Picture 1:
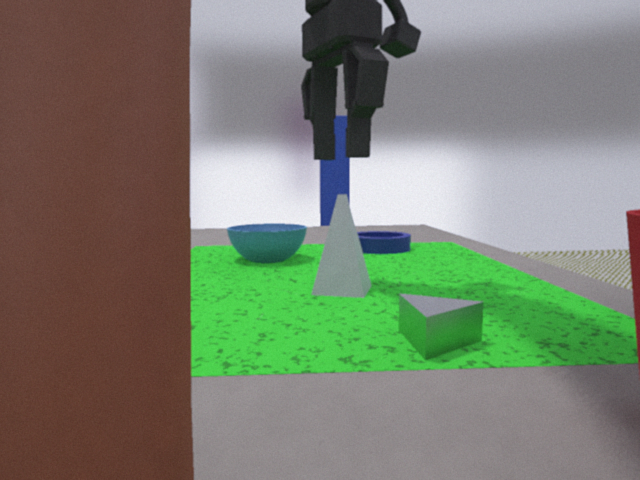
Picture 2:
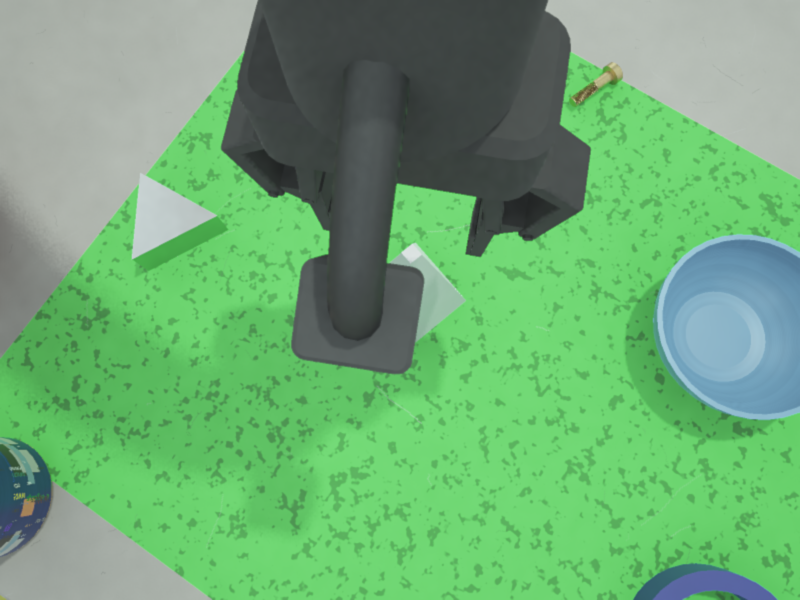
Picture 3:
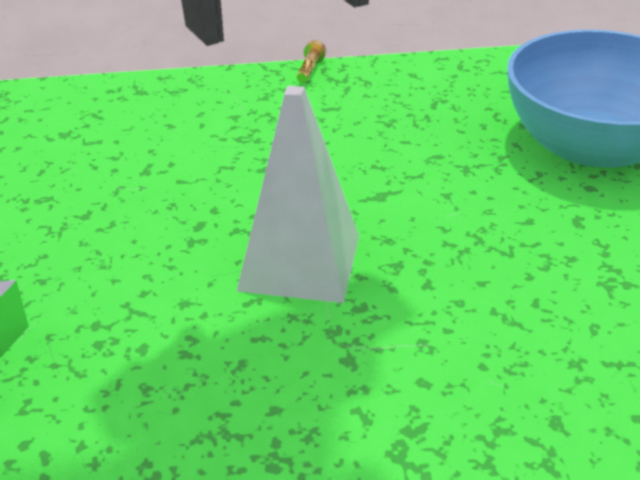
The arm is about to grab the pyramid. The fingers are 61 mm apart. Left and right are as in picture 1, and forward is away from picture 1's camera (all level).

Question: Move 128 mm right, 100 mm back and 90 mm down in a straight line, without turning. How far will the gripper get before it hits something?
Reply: All the way
